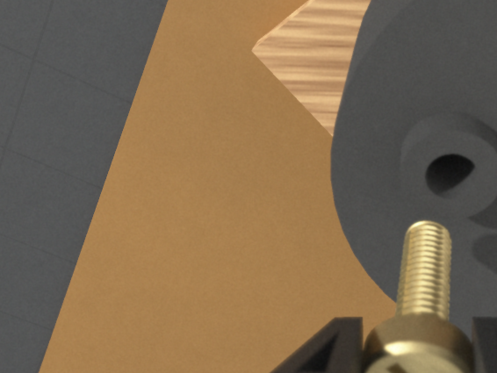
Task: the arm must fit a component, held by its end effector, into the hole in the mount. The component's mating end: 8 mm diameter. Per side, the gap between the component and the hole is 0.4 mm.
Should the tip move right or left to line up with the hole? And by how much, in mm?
right, 4.5 mm

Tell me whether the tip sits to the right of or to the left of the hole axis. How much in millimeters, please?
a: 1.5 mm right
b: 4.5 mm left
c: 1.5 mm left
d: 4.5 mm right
b

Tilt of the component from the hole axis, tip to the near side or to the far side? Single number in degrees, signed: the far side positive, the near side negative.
-3

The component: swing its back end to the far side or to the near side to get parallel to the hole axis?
near side

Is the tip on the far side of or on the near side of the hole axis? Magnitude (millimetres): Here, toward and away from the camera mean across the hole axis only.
far side, 10.8 mm

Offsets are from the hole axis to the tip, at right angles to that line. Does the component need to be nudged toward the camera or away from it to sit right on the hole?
Toward it

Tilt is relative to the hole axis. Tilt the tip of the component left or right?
Left
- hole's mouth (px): [451, 176]
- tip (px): [428, 237]
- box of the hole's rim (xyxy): [425, 153, 478, 199]
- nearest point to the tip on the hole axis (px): [452, 182]
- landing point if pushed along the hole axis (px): [428, 231]
